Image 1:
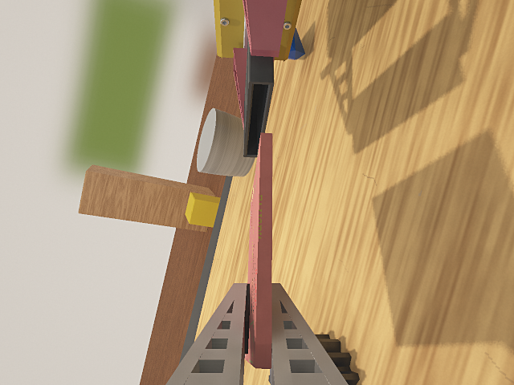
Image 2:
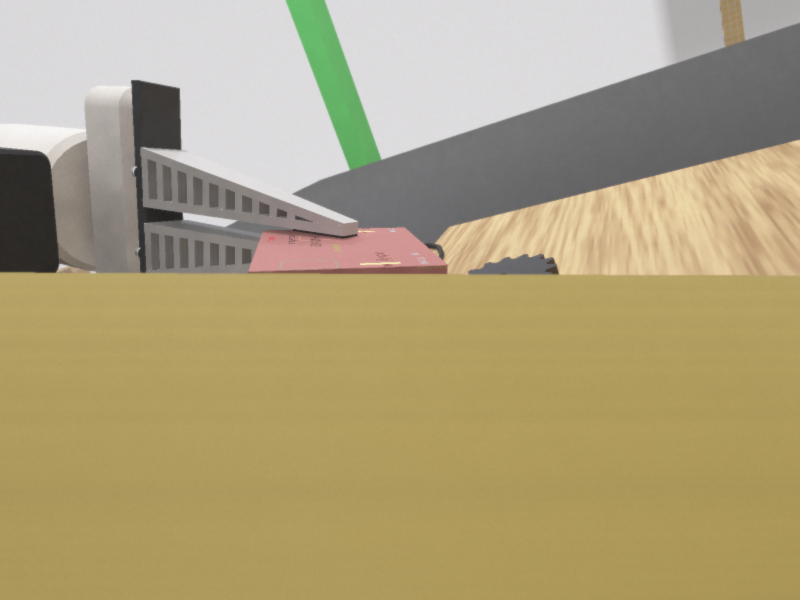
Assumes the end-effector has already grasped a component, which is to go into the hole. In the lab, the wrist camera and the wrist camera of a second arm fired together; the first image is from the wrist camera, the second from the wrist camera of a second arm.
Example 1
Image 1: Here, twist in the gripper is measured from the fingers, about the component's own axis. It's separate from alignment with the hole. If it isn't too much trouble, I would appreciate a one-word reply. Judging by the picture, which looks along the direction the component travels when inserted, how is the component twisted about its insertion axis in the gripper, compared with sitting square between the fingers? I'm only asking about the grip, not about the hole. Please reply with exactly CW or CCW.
CW
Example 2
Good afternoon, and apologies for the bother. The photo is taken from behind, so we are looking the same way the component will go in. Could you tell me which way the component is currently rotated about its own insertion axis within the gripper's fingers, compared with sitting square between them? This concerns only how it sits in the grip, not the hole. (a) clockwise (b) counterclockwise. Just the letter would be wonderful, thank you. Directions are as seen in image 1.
a
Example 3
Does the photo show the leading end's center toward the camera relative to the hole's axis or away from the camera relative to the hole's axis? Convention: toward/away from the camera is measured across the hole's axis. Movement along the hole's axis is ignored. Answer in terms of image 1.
toward
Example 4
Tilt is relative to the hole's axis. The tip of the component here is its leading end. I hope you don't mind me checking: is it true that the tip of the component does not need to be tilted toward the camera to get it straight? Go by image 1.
No
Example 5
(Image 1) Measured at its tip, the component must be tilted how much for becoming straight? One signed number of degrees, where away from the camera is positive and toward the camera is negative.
-6°
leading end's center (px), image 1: (259, 175)
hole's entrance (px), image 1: (255, 127)
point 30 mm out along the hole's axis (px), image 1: (255, 190)
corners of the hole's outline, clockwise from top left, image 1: (253, 85), (268, 85), (257, 156), (247, 155)
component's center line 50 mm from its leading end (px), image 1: (255, 309)
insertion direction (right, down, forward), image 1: [0.00, -0.94, 0.34]
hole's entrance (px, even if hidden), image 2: (382, 294)
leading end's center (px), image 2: (351, 274)
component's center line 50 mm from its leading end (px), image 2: (338, 240)
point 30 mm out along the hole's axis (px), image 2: (378, 268)
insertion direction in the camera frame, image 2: [0.07, 0.26, -0.96]
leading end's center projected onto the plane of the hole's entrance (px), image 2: (350, 299)
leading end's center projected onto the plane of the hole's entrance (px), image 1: (259, 118)
